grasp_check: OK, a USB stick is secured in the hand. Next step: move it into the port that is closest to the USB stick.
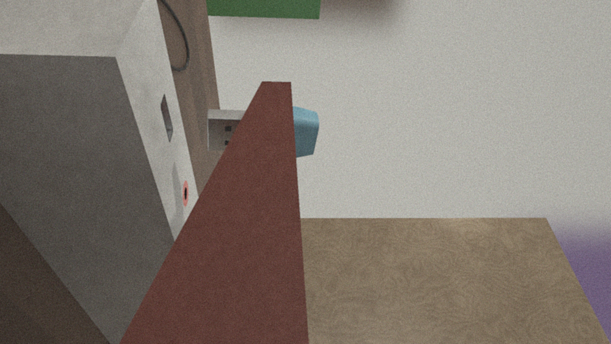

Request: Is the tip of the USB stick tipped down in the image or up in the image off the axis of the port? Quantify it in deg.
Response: Up, 1.2°
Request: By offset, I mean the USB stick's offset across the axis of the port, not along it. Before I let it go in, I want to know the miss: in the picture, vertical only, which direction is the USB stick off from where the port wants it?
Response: Down
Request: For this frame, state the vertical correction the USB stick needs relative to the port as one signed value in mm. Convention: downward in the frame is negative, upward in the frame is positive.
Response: +3 mm
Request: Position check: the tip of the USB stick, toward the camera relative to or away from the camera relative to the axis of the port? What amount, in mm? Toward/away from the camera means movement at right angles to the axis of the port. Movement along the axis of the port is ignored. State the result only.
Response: Away, 5 mm
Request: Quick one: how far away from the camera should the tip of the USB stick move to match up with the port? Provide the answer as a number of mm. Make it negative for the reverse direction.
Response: -5
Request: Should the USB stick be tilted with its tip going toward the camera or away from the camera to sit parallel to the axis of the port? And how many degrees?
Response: Away, 7.3°
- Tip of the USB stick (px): [207, 130]
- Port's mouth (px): [167, 118]
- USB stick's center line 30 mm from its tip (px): [310, 133]
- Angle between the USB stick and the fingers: 100.7°
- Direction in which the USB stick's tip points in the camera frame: [-0.98, -0.02, -0.20]
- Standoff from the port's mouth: 10 mm
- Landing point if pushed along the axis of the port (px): [171, 129]
